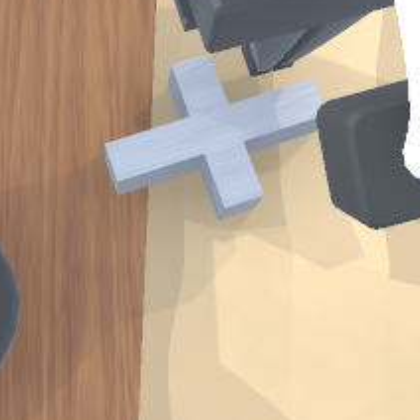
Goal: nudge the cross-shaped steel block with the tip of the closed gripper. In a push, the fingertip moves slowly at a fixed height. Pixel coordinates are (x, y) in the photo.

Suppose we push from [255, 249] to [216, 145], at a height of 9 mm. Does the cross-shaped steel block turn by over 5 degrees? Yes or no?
No
